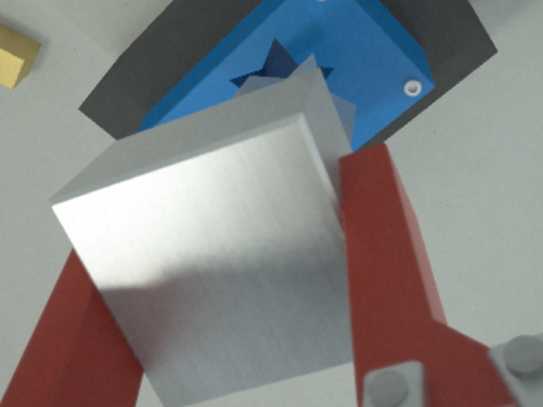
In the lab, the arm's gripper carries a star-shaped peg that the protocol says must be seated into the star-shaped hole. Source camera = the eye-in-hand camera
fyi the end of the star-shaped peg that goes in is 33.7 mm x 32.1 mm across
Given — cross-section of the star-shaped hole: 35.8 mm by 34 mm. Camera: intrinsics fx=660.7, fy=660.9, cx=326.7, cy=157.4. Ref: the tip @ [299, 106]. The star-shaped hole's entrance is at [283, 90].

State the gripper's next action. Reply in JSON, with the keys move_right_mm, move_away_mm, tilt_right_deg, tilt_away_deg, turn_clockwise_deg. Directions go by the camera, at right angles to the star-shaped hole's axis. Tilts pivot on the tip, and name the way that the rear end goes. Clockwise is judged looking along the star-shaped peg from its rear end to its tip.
{"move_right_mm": -5.6, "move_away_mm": 3.8, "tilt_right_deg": 5, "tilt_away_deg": 8, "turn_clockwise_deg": -22}
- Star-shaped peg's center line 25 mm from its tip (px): [288, 132]
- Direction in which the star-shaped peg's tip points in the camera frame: [0.08, -0.36, 0.93]
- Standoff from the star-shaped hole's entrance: 18.7 mm
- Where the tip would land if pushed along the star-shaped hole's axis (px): [302, 82]
